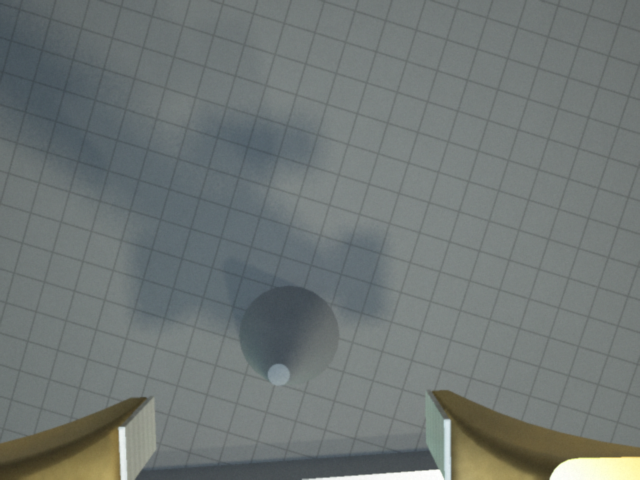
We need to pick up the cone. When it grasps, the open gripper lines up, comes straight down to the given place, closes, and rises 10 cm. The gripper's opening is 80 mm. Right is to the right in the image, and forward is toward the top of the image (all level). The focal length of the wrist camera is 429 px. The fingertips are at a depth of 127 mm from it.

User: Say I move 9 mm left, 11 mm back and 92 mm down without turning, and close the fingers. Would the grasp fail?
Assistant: No

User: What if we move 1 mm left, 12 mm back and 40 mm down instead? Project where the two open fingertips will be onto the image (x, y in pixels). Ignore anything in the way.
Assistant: (193, 406) and (398, 401)
